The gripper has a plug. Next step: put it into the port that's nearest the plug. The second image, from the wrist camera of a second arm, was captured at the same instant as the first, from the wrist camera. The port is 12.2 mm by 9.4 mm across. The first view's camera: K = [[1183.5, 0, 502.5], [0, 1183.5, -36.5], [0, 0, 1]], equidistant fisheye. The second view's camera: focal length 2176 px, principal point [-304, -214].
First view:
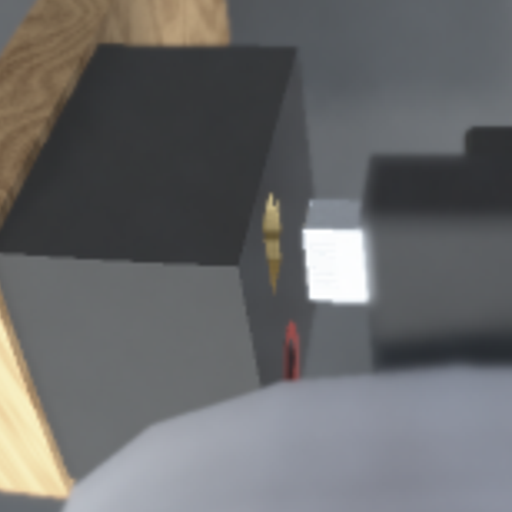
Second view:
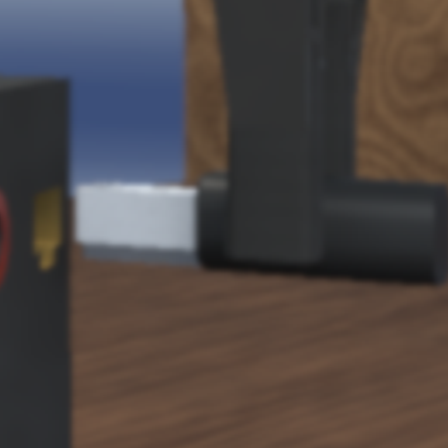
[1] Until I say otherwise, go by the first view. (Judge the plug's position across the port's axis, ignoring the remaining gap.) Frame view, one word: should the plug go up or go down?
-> up
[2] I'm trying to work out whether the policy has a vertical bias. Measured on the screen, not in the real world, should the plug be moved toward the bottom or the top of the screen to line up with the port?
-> Top
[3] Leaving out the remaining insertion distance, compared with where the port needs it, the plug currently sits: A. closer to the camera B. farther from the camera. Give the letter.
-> A
